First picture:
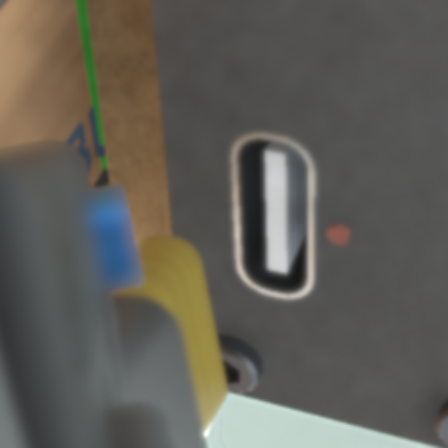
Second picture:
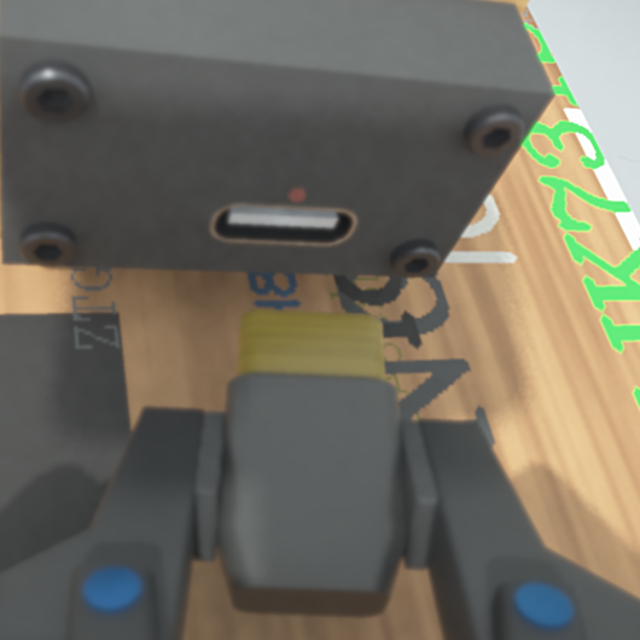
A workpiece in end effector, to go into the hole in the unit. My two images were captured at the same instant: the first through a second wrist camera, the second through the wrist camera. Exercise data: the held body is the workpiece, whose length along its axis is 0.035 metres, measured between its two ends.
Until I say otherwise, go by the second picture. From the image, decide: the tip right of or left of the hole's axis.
right

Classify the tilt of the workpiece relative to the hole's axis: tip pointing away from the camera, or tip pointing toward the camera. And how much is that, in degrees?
away, 4°

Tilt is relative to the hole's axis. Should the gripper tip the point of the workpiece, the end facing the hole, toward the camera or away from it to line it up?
Toward the camera

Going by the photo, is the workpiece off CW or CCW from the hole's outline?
It's off 11° CCW.

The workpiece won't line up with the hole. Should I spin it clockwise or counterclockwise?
Spin it 11° clockwise.

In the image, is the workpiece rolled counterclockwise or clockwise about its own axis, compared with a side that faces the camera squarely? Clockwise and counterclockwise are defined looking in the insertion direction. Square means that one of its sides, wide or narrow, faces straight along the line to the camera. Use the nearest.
clockwise

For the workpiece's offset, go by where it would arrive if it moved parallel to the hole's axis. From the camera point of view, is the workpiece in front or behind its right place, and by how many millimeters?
Behind, 4.5 mm

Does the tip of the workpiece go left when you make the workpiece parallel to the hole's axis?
yes

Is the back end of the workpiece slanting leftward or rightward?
It slants leftward.
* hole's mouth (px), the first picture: (273, 219)
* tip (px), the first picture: (183, 323)
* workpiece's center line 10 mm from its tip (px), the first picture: (138, 389)
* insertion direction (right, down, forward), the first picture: [0.44, -0.64, 0.62]
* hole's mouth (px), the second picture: (284, 225)
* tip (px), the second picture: (310, 324)
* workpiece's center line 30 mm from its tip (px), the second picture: (310, 556)
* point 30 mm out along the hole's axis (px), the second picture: (325, 435)
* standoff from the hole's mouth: 12.7 mm
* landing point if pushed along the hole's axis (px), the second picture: (295, 244)
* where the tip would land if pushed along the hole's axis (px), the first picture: (233, 231)

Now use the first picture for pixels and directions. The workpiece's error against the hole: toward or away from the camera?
Away

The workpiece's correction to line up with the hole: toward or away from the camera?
Toward
